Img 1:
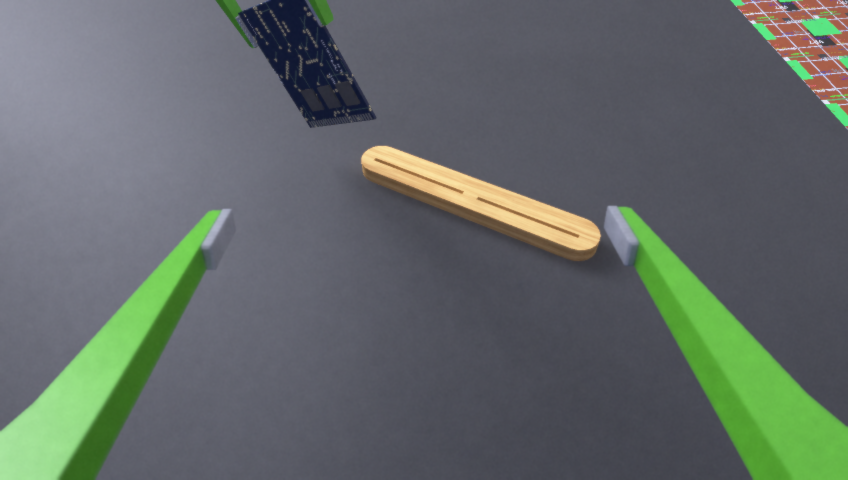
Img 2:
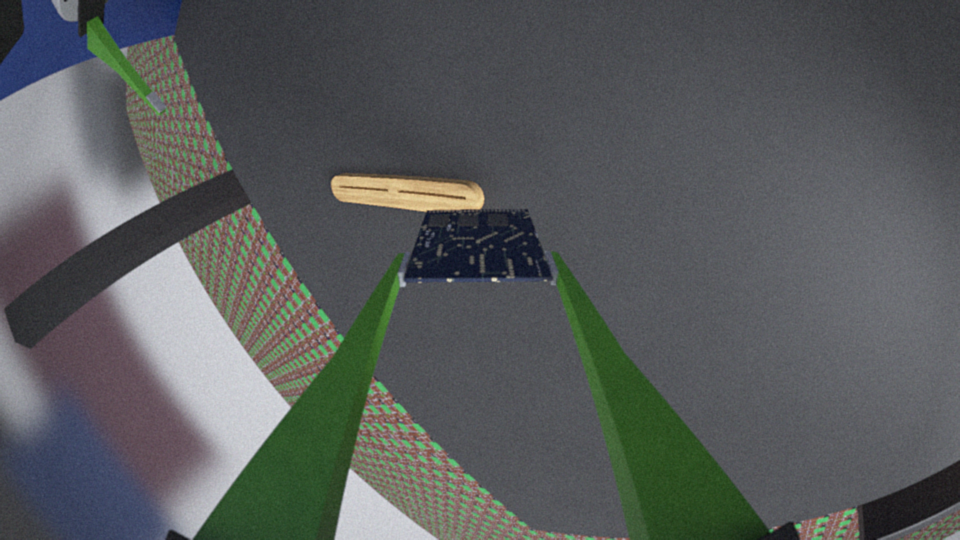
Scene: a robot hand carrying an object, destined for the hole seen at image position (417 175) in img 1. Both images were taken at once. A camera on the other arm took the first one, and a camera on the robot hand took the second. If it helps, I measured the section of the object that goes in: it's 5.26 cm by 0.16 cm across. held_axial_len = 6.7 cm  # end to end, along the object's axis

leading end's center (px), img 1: (341, 123)
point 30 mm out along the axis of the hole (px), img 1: (415, 129)
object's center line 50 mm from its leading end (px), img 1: (288, 34)
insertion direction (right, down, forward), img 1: [0.02, 0.65, 0.76]
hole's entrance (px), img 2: (428, 194)
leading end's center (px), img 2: (477, 210)
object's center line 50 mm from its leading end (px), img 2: (477, 256)
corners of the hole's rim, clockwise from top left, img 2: (396, 189), (465, 196), (465, 199), (397, 192)
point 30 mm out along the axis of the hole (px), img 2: (398, 211)
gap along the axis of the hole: 18.5 mm
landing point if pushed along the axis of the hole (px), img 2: (492, 199)
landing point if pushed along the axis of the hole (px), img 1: (346, 150)
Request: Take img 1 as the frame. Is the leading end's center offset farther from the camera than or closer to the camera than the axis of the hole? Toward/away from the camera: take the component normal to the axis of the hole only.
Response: farther
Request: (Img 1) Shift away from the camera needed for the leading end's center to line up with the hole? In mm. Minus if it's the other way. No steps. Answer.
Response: -24.9
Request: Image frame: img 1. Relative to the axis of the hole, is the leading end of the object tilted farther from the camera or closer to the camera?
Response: closer
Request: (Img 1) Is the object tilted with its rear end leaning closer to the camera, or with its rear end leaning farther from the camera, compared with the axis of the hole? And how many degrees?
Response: farther, 17°
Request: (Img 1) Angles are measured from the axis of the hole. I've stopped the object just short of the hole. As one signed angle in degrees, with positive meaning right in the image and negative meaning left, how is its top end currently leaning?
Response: -22°
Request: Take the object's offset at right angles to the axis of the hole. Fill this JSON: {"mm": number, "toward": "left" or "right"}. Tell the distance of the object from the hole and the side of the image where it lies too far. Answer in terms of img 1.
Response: {"mm": 36.2, "toward": "left"}
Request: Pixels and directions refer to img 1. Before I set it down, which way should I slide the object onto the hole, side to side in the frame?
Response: Right
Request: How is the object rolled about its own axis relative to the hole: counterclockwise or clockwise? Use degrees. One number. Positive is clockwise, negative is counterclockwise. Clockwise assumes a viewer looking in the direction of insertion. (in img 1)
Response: 3
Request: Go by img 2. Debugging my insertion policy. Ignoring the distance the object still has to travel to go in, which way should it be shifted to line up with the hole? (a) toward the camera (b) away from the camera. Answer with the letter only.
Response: b
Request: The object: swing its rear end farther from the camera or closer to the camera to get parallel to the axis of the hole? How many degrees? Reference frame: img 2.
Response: farther, 24°
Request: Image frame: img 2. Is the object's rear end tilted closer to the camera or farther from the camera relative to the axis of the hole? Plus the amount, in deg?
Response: closer, 24°
